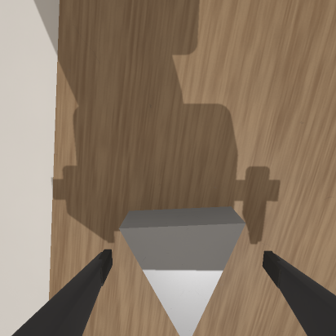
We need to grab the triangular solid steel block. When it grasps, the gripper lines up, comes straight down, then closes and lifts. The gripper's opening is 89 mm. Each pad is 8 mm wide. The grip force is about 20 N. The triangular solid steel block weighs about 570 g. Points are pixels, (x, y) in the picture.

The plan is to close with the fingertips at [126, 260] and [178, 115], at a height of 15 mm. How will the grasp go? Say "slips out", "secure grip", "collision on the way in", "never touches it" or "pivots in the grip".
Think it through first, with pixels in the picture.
Way in: clear.
The fingers overlap it by 14 mm from their tips.
They meet a corner or a slope.
That's too steep for friction to hold.
Answer: slips out
